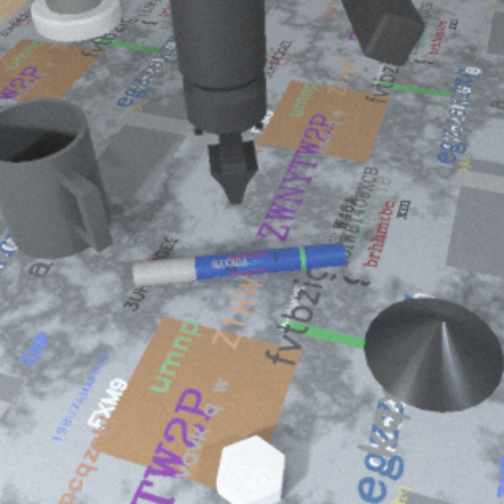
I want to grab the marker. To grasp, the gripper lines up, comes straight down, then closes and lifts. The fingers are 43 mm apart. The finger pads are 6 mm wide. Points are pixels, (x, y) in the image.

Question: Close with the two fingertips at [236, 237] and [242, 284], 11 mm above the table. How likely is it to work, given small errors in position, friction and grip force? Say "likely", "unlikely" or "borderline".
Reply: borderline
